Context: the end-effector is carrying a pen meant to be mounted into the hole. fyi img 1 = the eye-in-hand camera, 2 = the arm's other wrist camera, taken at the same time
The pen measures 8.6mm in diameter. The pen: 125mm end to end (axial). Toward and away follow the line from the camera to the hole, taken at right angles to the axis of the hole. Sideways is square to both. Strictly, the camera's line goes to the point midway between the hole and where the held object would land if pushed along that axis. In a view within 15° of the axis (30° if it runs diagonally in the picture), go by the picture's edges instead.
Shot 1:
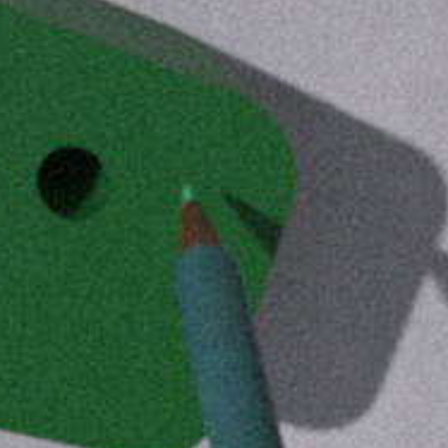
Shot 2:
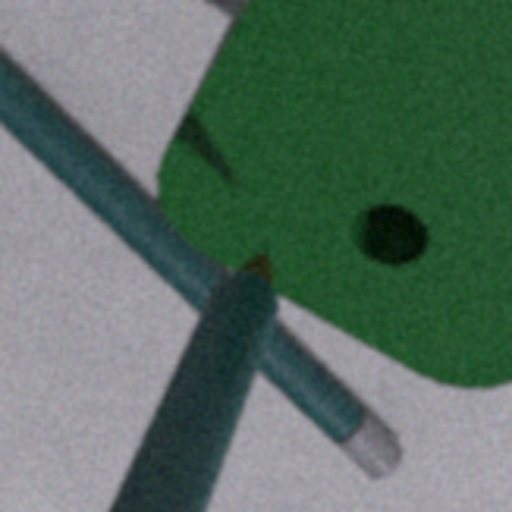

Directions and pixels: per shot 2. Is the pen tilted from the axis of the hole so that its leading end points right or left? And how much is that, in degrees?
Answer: 1° left
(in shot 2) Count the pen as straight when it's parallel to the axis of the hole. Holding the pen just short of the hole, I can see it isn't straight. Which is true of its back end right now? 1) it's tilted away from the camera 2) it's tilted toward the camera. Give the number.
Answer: 2
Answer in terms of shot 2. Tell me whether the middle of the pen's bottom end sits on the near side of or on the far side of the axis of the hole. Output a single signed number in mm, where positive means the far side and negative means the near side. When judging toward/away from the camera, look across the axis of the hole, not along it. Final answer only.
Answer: 3.0
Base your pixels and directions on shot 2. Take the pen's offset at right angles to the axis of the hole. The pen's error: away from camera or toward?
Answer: Away from the camera.
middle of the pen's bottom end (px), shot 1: (187, 186)
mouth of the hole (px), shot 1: (74, 183)
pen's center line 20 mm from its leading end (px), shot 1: (208, 279)
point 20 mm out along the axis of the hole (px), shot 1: (92, 228)
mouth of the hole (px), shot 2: (390, 235)
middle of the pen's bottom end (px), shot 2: (267, 248)
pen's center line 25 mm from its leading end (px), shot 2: (234, 327)
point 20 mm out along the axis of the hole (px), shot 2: (355, 337)
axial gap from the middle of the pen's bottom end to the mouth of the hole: 7.2 mm
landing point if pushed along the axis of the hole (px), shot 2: (281, 214)
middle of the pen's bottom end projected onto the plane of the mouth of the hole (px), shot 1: (178, 172)
